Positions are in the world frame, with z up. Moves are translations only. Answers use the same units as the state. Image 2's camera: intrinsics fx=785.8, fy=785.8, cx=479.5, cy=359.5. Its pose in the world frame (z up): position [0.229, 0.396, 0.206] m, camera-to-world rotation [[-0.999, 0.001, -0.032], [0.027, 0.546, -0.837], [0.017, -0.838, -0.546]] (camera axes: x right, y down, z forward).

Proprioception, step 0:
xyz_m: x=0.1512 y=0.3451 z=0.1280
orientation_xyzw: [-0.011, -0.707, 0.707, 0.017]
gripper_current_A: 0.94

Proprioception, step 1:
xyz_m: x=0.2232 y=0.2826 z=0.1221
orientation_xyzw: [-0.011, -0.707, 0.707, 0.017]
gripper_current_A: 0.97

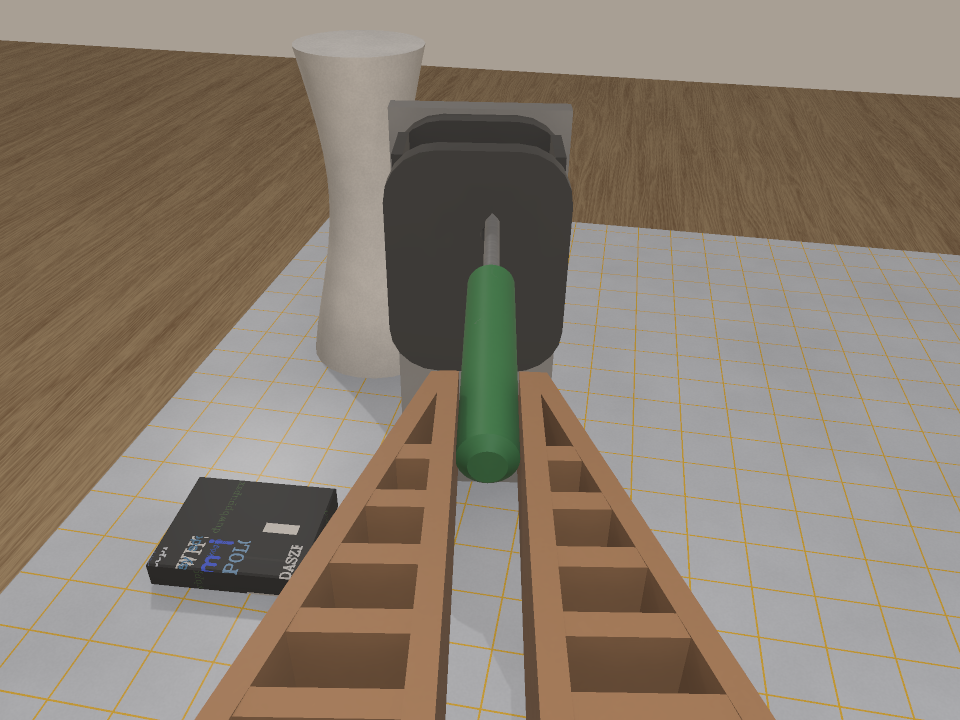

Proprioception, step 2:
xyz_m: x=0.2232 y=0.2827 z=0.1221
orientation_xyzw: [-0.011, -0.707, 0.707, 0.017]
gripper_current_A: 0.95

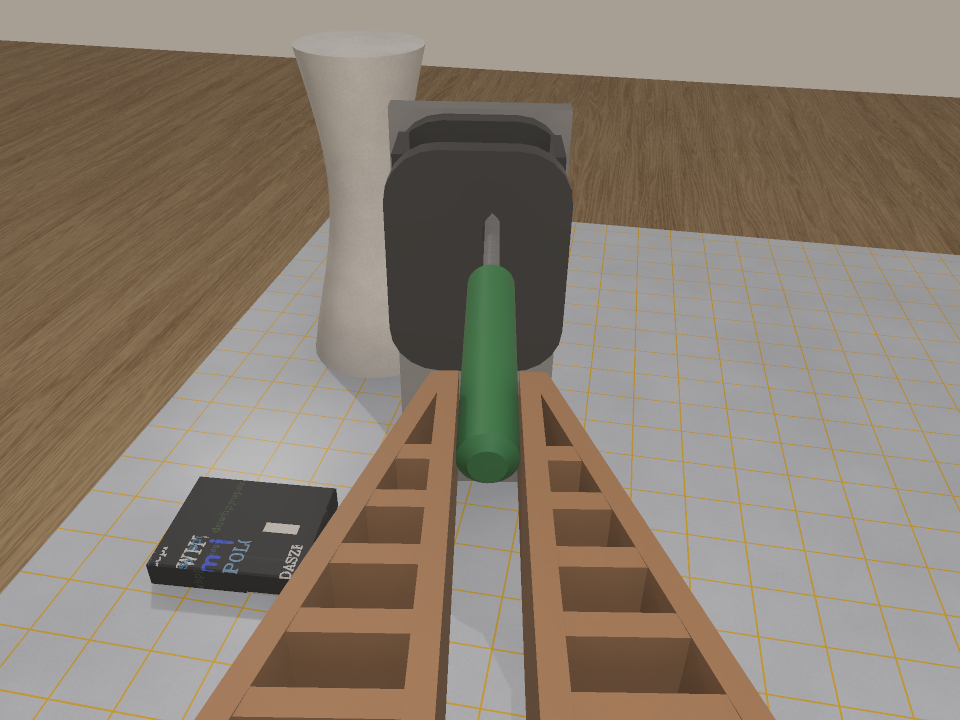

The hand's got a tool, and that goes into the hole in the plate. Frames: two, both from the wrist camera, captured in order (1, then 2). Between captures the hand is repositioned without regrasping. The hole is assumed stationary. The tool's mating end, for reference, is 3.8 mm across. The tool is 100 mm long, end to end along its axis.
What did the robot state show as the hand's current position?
x=0.2232 y=0.2827 z=0.1221

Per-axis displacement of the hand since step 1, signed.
x=0.0000 y=0.0001 z=0.0000
